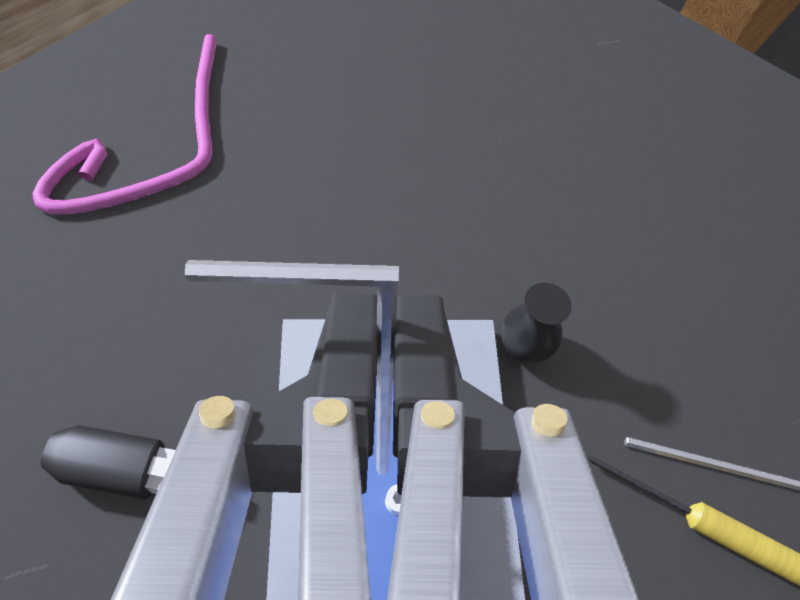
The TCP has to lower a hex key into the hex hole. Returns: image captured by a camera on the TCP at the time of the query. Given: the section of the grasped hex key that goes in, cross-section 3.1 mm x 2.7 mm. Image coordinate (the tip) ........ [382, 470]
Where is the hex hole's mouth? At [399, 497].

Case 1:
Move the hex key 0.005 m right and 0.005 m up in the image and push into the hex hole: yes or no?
No. That move goes the wrong way. Tilt the hex key's top 2 degrees right and 5 degrees down in the image, pivoting on its tip. Twist it 3 degrees counterclockwise, as seen from its top. Move the hex key 0.005 m right and 0.005 m down in the image. Then slide it straight in.
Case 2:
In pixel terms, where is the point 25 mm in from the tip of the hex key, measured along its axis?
[383, 431]
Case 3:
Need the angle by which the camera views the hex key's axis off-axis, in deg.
19
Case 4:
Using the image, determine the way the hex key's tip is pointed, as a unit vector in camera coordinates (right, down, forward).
[-0.03, 0.56, 0.83]
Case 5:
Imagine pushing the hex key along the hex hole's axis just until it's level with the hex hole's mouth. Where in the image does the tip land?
[381, 477]
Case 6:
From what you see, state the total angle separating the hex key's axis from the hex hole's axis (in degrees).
5
